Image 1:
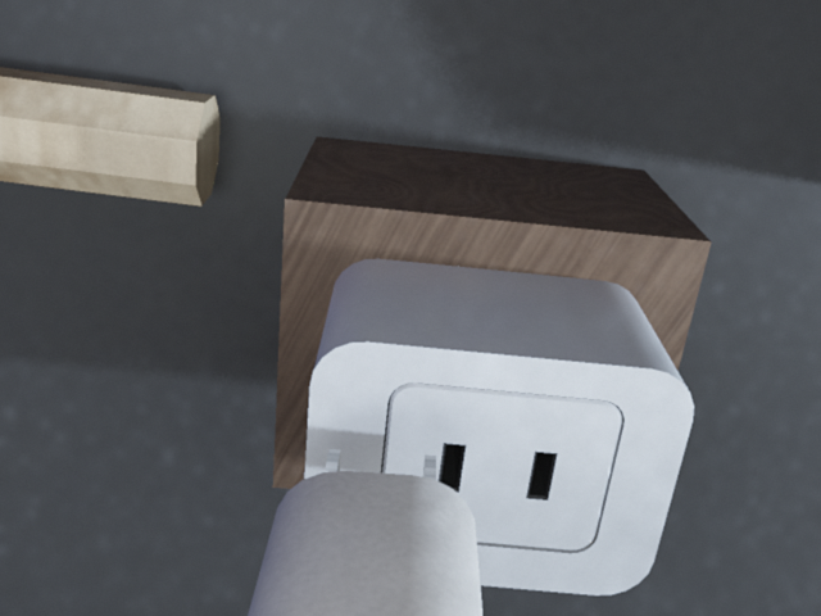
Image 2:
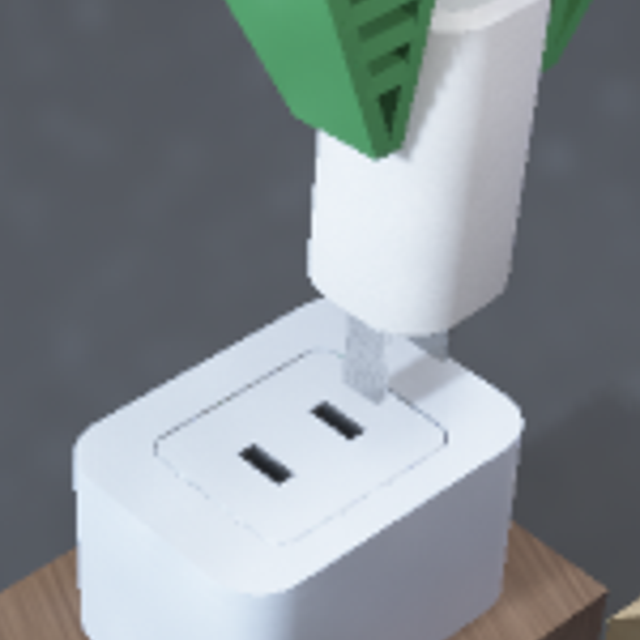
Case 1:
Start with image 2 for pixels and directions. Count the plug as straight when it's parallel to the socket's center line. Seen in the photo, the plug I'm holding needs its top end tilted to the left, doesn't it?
Yes

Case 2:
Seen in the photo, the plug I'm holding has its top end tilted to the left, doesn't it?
No

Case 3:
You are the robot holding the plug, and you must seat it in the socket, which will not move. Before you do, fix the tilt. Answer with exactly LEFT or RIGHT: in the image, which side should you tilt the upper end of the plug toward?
LEFT

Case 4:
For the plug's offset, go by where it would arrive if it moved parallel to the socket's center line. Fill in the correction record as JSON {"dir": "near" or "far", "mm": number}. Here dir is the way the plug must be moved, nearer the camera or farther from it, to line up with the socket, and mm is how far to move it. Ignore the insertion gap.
{"dir": "near", "mm": 11.0}

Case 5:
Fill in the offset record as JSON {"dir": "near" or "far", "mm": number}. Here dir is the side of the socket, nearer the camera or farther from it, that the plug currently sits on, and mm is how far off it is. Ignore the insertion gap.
{"dir": "far", "mm": 11.0}

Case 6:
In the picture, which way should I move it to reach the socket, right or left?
left

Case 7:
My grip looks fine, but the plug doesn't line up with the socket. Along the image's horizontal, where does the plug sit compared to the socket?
To the right of it.

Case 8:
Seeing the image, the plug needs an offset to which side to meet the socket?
The left

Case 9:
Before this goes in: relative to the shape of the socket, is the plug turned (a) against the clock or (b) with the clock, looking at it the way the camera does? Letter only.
a

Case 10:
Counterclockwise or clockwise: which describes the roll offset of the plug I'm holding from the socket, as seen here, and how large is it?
Counterclockwise, 2°.

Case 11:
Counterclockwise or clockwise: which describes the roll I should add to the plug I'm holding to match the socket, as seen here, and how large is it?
Clockwise, 2°.
